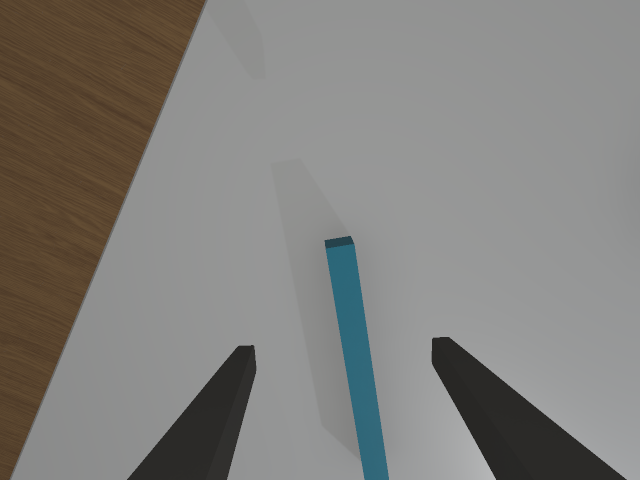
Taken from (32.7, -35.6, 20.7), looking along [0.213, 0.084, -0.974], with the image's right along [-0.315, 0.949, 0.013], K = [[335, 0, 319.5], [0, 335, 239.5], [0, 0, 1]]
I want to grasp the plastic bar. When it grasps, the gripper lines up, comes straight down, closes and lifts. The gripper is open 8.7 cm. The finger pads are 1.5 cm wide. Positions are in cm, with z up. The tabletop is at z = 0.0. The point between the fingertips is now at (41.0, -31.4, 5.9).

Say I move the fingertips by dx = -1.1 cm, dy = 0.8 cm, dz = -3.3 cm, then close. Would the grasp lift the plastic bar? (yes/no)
no
